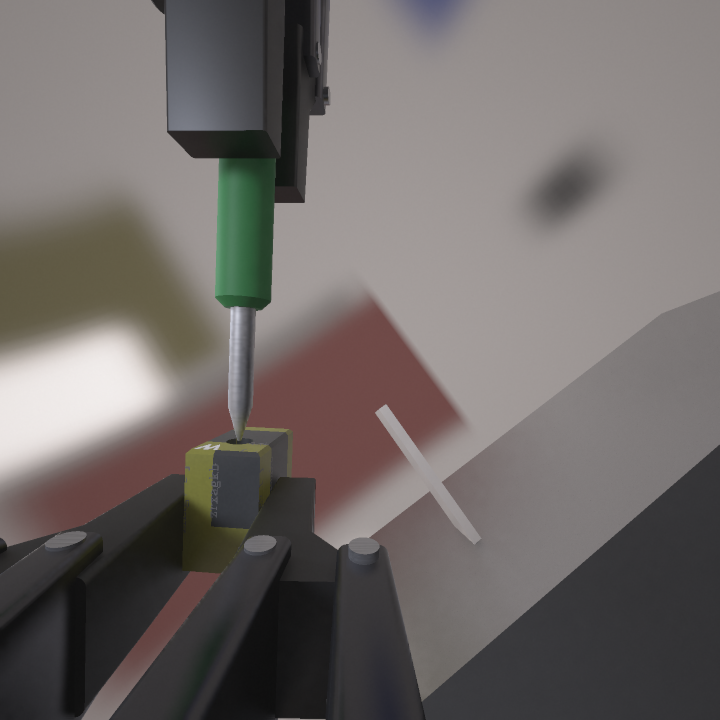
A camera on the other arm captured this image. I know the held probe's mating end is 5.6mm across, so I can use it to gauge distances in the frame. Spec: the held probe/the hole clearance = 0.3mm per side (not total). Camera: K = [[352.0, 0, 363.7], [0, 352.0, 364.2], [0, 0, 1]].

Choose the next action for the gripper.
It's lined up and straight, so guide it straight in.
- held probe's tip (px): (239, 440)
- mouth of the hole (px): (239, 441)
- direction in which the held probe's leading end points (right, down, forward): [-0.04, 1.00, 0.02]
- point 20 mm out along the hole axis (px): (242, 356)
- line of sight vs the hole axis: 77°
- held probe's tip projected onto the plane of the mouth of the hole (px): (239, 441)
